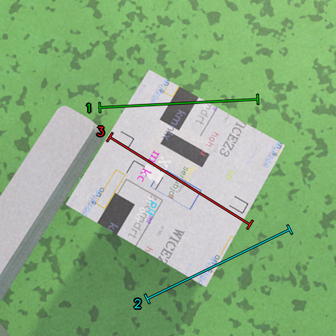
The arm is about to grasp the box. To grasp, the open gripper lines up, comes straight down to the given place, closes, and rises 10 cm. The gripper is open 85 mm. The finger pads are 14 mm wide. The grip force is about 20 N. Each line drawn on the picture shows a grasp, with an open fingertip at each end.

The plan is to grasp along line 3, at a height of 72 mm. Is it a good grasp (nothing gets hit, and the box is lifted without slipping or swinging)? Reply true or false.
true
